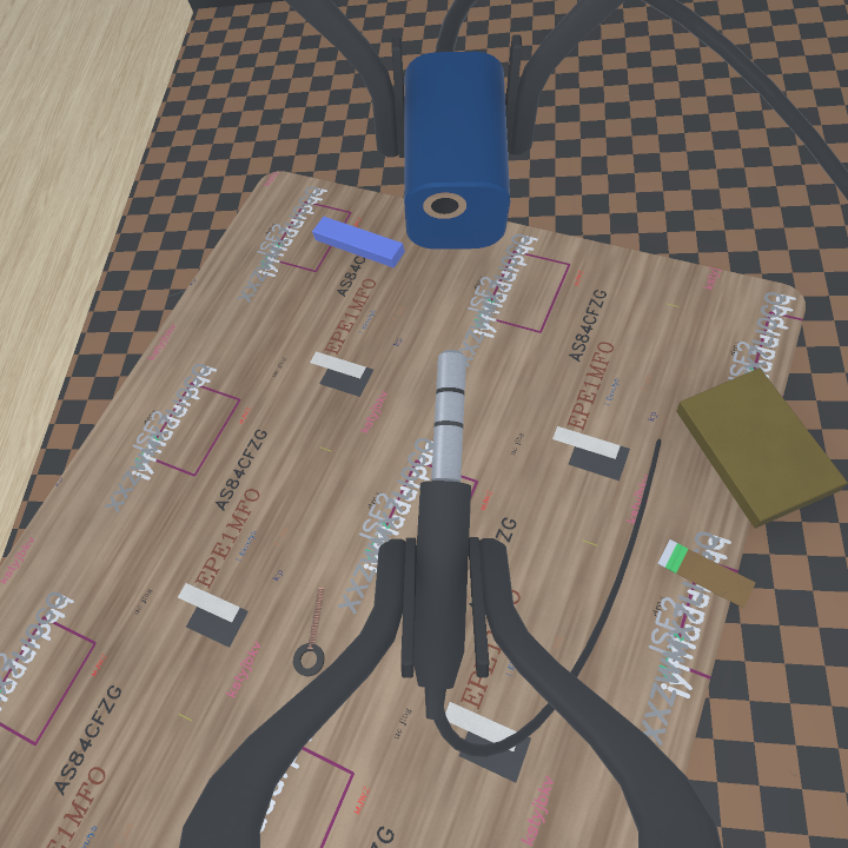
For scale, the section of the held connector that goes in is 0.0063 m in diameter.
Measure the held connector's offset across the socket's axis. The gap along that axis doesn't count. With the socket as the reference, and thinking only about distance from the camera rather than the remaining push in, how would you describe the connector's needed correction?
Closer to the camera
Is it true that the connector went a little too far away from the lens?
Yes
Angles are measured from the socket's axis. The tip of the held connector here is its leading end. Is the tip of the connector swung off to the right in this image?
Yes.
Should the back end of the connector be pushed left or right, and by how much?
Right, 3.7°
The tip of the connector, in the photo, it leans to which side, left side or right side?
right
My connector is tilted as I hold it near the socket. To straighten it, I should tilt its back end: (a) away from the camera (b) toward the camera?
b
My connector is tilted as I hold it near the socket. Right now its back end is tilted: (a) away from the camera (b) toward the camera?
a
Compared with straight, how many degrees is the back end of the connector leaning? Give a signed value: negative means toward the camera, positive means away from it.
+4.0°
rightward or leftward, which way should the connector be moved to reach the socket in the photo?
leftward
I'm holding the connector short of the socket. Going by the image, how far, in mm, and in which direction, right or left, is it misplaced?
1.1 mm, right
